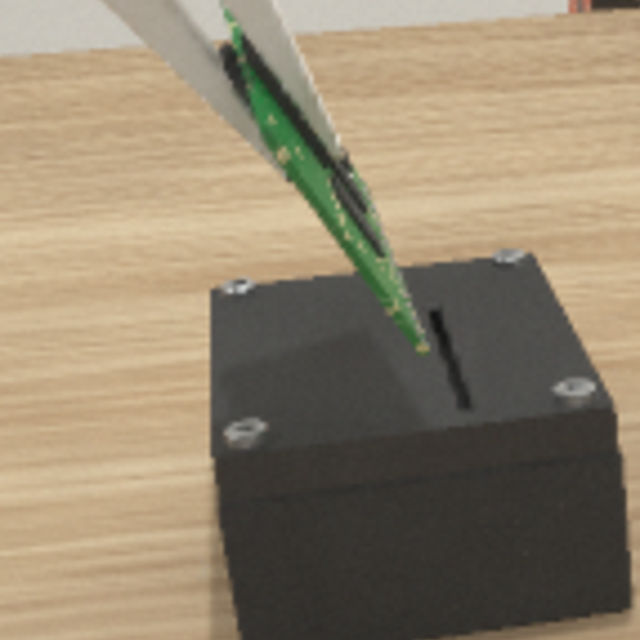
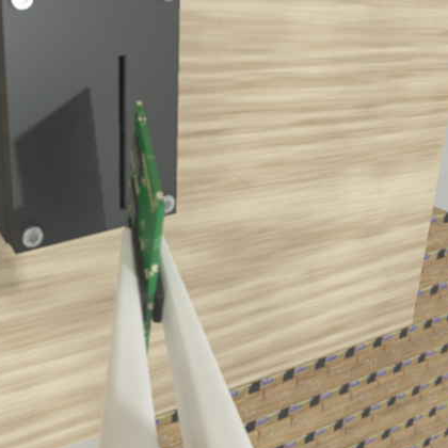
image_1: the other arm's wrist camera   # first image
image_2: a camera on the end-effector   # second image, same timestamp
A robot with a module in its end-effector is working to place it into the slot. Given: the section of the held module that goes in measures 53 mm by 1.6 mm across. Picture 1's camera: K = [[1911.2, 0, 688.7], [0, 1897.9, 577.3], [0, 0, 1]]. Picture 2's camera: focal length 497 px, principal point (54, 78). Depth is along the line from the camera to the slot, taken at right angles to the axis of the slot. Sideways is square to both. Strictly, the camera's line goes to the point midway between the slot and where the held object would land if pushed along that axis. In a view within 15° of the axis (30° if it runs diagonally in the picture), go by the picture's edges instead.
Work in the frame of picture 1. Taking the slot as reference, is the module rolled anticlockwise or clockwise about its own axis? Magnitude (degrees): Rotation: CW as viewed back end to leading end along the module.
anticlockwise, 1 deg

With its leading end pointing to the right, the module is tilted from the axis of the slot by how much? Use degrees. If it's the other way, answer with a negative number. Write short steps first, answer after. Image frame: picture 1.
Leading end at (393, 266)
30 mm back along its center line: (291, 124)
If it were straight, that would be at (370, 79)
The difference has a component of 82.3 px to the left
At about 6.68 px/mm, that's 82.3 / 6.68 = 12.3 mm
Its back end leans asin(12.3 / 30) = 24° that way, so its leading end points to the right
Final answer: 24

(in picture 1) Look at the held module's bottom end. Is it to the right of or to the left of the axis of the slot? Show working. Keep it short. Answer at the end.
Leading end at (393, 266), slot at (448, 353)
Gap along the axis ≈ 18.2 mm
Pushed straight in, it lands at (406, 372)
Its miss has a component of 44.1 px to the left
Scale that way ≈ 6.05 px/mm
Offset = 44.1 / 6.05 = 7.3 mm
Final answer: left

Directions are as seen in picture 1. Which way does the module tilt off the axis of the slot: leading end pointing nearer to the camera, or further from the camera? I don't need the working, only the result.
further

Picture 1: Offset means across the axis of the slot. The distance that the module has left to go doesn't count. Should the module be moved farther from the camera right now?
Yes

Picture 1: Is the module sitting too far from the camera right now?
No
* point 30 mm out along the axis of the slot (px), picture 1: (429, 179)
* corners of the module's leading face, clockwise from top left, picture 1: (360, 192), (368, 187), (429, 350), (420, 355)
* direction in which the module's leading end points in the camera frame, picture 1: [0.40, 0.60, 0.69]
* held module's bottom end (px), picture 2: (131, 178)
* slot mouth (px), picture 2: (122, 135)
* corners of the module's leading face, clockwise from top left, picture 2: (135, 102), (140, 102), (129, 243), (124, 243)
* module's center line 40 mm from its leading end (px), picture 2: (148, 288)
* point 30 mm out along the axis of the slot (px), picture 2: (178, 165)
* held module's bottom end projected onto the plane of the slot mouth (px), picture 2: (102, 158)
